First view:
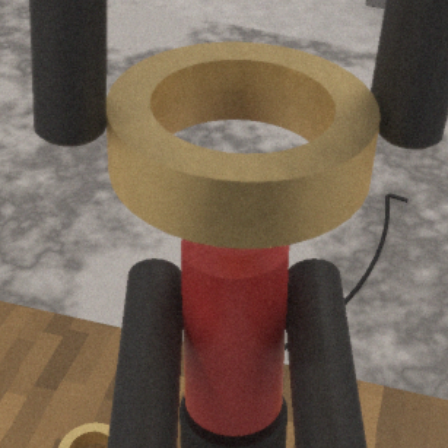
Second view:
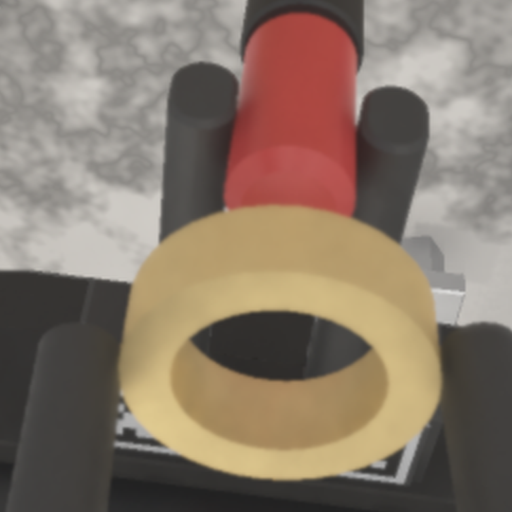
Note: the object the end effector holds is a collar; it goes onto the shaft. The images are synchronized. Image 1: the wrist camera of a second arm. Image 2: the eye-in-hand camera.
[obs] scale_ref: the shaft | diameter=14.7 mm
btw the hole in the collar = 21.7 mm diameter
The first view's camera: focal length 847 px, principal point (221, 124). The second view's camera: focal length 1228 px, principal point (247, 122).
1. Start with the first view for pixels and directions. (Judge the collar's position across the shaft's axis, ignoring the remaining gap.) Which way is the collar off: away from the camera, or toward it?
toward

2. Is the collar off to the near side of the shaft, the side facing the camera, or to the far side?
near

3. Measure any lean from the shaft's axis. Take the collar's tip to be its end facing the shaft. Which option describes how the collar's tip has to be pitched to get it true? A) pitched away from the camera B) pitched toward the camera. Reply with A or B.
B

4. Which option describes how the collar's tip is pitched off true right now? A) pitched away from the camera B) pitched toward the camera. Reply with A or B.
A

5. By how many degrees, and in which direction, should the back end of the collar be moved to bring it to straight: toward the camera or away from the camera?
3°, away from the camera

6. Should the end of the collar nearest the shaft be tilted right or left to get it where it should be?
right
